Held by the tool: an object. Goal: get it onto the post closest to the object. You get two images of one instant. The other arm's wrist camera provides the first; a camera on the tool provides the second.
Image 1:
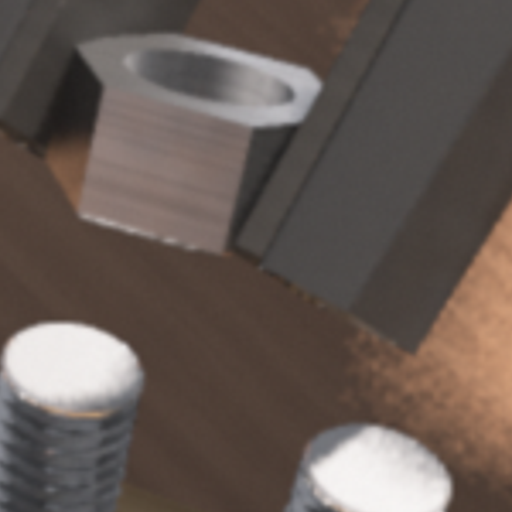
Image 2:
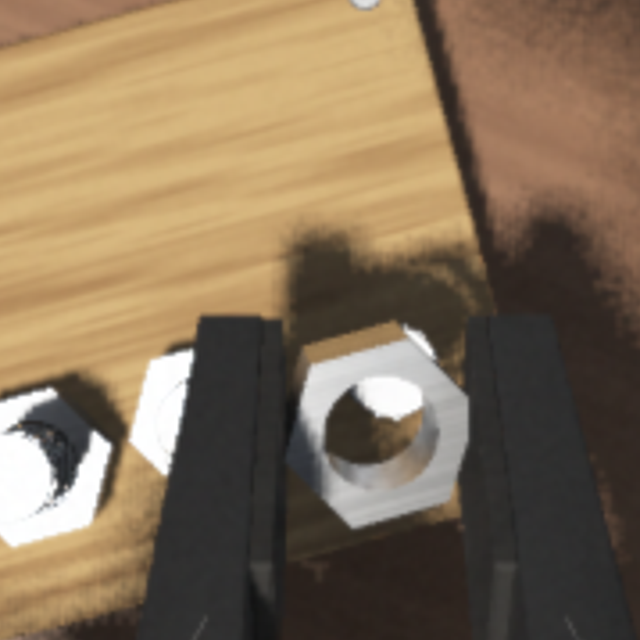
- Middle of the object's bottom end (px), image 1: (180, 203)
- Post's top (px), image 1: (73, 364)
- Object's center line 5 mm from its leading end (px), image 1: (197, 129)
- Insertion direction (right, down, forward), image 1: [-0.12, 0.80, 0.59]
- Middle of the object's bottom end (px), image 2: (368, 411)
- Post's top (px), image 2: (393, 371)
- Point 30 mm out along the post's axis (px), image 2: (415, 375)
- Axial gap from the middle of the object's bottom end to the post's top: 0.0130 m
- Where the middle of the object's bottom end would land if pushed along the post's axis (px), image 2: (362, 407)
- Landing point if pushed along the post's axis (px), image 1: (143, 363)
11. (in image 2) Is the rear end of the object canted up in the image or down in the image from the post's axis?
Down
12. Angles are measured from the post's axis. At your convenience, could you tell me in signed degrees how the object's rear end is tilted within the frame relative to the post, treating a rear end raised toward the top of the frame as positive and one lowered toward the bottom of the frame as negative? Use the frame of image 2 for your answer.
-12°
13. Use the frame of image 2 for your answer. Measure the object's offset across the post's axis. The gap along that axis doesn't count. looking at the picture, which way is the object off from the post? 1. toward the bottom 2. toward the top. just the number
1
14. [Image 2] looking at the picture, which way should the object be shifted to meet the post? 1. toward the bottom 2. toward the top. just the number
2
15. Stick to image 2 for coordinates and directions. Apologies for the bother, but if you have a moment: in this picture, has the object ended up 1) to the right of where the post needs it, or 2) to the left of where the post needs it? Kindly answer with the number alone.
2
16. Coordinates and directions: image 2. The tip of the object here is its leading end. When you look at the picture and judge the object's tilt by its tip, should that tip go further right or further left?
The tip should go further right.
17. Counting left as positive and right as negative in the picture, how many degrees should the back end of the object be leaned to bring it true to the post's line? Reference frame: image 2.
5°
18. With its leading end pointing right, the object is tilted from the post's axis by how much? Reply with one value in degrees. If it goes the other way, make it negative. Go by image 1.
-1
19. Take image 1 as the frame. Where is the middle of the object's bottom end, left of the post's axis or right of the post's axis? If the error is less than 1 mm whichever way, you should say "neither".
Right
